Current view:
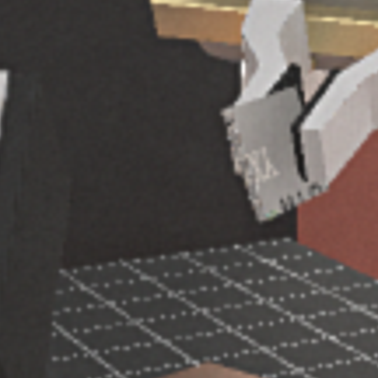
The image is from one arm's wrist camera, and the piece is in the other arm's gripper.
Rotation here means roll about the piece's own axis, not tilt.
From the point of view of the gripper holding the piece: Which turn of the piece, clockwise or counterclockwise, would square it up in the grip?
counterclockwise
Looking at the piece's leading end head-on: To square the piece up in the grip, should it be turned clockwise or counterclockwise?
clockwise
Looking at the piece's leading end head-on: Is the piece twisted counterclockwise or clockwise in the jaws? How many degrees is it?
counterclockwise, 23 degrees
